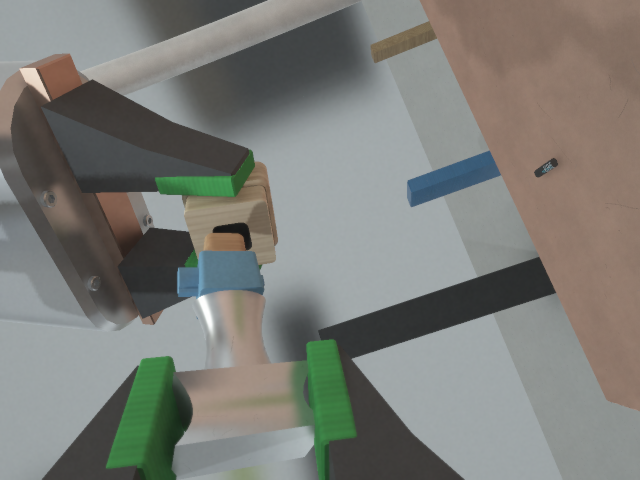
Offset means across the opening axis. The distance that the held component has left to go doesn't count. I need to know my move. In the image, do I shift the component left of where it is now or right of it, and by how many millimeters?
Right of it, 2.9 mm
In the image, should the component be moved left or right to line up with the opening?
Right
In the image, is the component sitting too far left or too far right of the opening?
Left
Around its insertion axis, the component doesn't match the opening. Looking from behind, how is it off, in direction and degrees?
Clockwise by 19°
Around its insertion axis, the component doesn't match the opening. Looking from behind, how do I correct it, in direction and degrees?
Counter-clockwise by 19°
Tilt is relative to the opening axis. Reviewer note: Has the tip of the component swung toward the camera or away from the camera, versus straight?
The tip has swung 11° toward the camera.
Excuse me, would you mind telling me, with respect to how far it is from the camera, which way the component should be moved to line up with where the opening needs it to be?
Farther from the camera
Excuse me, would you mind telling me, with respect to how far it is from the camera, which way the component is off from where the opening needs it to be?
Too near the camera
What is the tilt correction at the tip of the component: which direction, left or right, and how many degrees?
Right, 6°
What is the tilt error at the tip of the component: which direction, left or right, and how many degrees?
Left, 6°
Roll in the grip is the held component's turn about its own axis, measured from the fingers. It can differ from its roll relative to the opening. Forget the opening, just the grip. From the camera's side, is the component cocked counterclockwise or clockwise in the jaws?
clockwise
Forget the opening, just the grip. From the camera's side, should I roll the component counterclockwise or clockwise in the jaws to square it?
counterclockwise
